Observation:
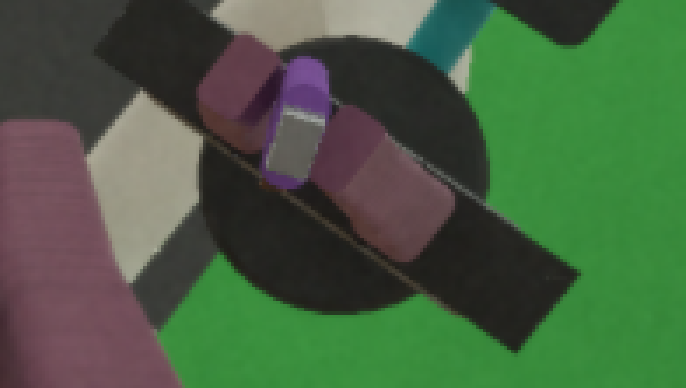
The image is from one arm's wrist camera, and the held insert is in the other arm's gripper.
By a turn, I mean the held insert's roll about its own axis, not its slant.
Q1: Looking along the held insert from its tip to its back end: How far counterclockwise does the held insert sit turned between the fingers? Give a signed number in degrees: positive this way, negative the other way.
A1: 18
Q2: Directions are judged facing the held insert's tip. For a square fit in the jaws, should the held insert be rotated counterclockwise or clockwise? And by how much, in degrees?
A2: 18° clockwise
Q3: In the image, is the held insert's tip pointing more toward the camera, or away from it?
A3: Toward
